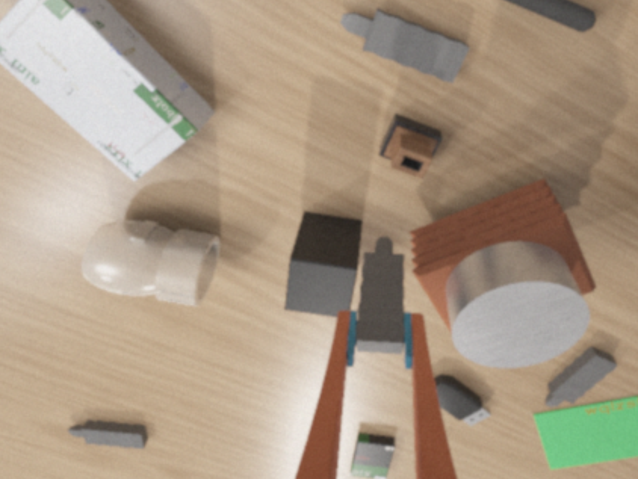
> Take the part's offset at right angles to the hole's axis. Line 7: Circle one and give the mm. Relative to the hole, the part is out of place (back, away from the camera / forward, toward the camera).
Back, away from the camera, 31 mm

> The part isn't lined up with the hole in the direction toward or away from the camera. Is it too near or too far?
Too far

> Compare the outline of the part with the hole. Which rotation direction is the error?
Counterclockwise

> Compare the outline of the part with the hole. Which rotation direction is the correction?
Clockwise

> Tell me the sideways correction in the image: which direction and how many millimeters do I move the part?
Right, 11 mm

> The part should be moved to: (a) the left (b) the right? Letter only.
b

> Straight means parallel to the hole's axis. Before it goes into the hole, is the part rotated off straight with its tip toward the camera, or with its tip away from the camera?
It's rotated with its tip toward the camera.

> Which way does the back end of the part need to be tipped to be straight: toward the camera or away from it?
The back end needs to be tipped toward the camera.

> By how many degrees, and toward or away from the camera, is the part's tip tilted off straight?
6 degrees, toward the camera.
